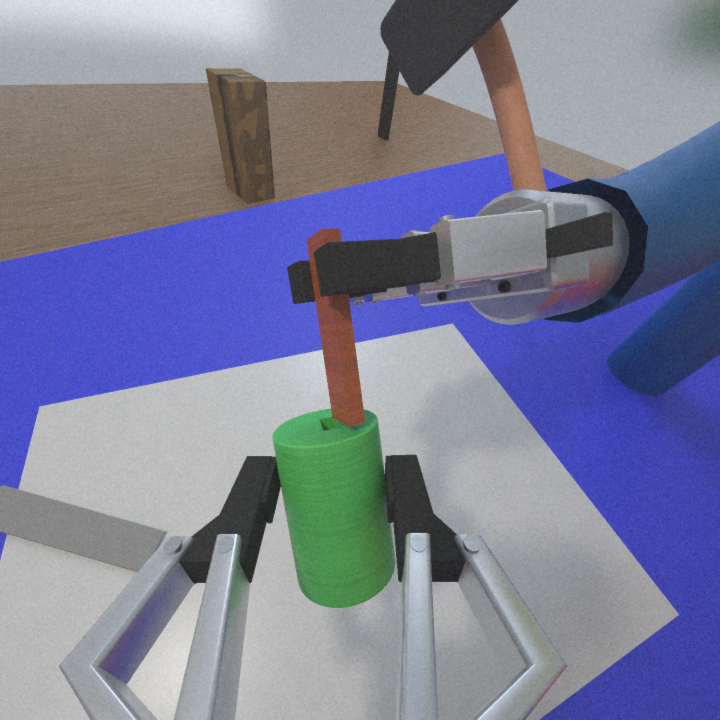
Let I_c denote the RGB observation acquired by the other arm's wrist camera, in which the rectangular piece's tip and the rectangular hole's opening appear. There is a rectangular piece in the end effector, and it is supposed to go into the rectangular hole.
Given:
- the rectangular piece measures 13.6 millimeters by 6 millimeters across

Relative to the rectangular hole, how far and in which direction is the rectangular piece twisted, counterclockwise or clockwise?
It's twisted 17° counterclockwise.
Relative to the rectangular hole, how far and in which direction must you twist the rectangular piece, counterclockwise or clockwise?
Twist it 17° clockwise.
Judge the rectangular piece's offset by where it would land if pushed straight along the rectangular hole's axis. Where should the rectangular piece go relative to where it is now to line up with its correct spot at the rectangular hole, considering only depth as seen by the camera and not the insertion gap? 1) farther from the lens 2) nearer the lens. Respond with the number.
1
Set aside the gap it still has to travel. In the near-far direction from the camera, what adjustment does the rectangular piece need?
Move it farther from the camera.
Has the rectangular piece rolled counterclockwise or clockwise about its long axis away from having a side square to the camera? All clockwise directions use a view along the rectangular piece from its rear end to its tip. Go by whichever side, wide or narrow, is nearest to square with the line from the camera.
counterclockwise
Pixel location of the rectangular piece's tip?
[348, 419]
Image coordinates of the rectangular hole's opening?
[329, 422]
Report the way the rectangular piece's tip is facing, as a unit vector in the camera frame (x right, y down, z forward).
[0.13, 0.98, 0.15]
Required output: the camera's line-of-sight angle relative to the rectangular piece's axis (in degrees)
71°
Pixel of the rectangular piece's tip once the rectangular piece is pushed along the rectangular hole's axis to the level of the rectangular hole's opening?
[349, 427]
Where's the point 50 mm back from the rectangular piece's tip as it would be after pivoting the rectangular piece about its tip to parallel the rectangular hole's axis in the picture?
[328, 276]
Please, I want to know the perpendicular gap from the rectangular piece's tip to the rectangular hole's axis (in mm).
10.4 mm
